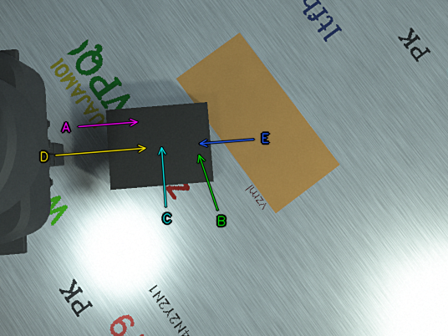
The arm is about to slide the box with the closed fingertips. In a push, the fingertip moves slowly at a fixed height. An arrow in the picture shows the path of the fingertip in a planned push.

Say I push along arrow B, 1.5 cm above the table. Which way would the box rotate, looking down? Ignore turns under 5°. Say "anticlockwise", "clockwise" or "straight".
anticlockwise
